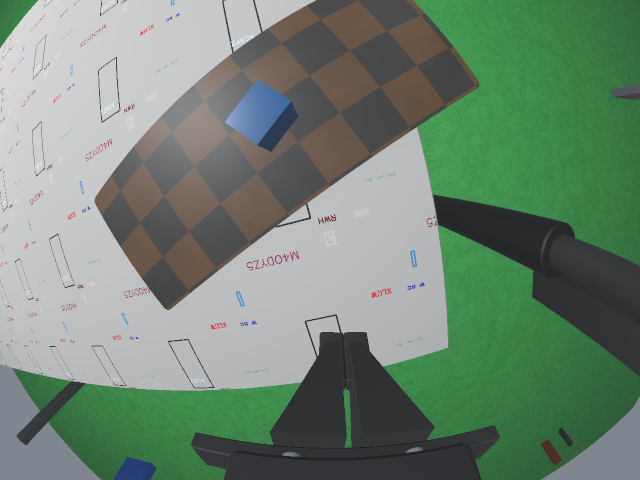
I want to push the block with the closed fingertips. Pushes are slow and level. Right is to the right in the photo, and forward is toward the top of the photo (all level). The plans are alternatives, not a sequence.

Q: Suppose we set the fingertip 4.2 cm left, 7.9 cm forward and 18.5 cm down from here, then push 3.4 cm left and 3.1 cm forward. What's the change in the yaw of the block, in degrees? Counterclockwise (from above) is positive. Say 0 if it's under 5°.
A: -20

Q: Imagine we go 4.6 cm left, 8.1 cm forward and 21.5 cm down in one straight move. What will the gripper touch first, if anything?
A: The table

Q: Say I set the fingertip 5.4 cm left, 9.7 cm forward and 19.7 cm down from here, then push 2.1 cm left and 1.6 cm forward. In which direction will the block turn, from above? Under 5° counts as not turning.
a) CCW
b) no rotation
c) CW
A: c

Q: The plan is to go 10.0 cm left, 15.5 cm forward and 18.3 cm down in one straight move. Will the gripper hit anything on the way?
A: Yes.

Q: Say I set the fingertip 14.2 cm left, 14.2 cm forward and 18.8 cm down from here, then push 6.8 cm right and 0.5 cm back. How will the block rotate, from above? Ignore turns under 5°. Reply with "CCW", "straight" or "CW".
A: CCW

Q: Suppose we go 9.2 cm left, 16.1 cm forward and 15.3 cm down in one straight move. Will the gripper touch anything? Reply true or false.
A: true
